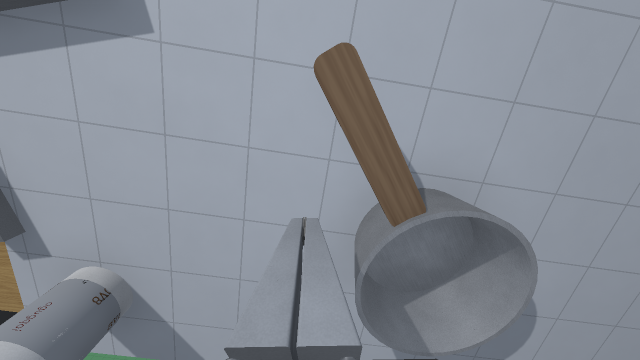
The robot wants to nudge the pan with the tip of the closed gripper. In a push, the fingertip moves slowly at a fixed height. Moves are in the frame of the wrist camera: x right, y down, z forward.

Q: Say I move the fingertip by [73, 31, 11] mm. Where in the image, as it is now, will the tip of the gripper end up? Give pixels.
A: [419, 268]

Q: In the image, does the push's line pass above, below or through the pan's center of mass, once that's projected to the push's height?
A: Through it

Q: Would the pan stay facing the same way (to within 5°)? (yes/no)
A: yes

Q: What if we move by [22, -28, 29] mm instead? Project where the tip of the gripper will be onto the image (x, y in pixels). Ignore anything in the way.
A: [338, 176]

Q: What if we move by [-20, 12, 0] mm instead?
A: [271, 242]

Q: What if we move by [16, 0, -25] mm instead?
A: [333, 230]

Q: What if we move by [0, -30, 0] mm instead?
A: [305, 170]

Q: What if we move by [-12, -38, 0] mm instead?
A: [285, 157]

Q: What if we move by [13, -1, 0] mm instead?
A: [327, 220]
